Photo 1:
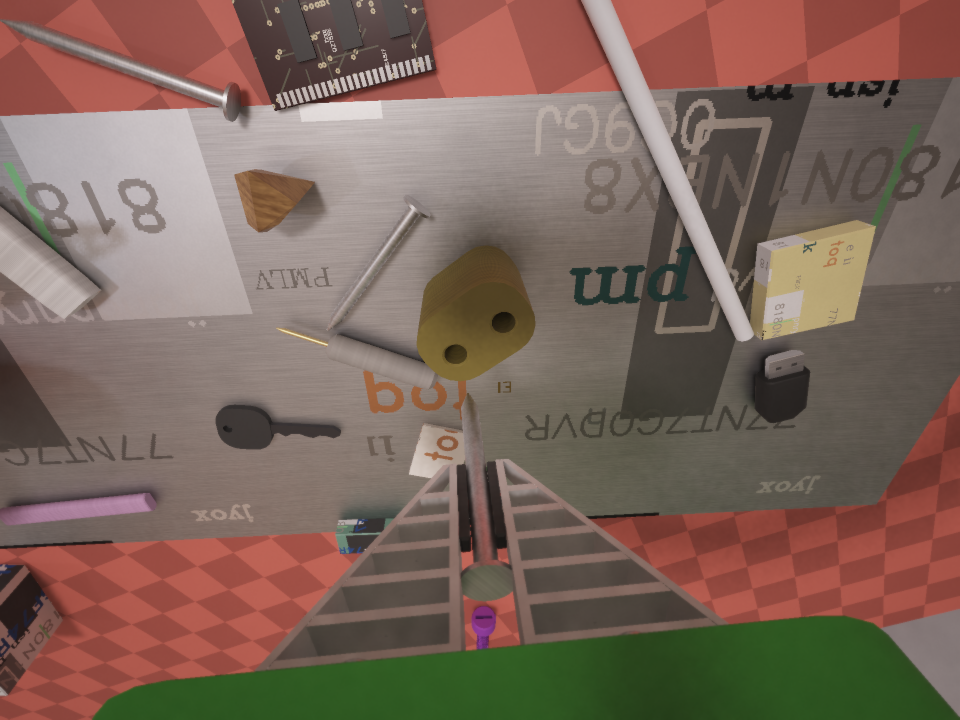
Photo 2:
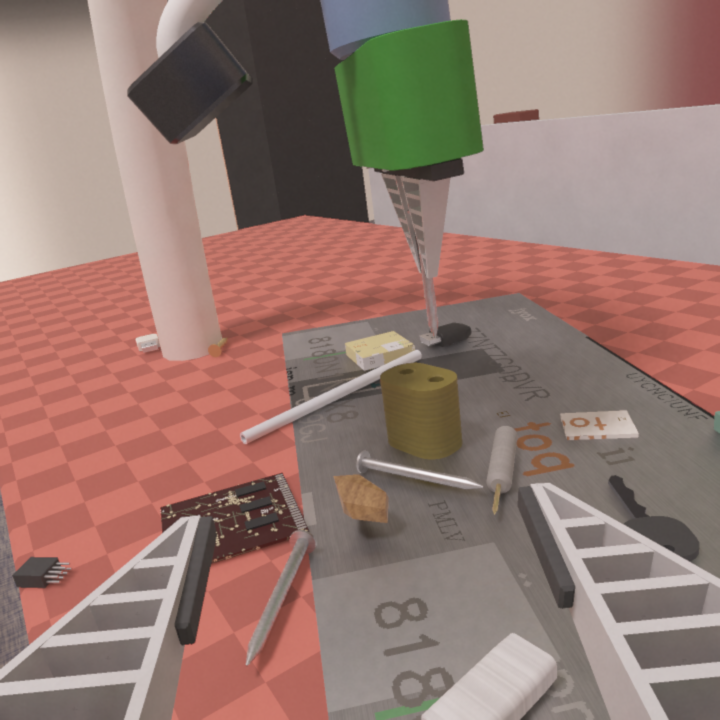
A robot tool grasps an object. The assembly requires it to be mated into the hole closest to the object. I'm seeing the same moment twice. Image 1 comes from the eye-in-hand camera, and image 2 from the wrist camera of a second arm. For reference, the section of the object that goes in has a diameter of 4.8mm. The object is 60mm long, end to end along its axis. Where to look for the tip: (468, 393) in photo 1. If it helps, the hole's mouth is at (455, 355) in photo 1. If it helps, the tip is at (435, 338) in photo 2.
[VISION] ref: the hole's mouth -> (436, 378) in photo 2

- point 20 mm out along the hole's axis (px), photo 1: (456, 391)
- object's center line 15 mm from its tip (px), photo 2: (431, 307)
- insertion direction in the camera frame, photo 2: [0.13, 0.93, 0.36]
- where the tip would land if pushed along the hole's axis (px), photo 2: (438, 374)
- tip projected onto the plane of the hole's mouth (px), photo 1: (466, 360)
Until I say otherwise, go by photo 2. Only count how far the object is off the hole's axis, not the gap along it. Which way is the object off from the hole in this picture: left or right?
right
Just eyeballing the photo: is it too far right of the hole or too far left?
It's too far right.
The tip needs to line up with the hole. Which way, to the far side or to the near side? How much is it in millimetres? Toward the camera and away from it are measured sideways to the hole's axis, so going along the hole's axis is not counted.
3.8 mm to the near side
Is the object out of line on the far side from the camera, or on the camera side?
On the far side from the camera, 3.8 mm.
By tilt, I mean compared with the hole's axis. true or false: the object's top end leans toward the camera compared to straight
false
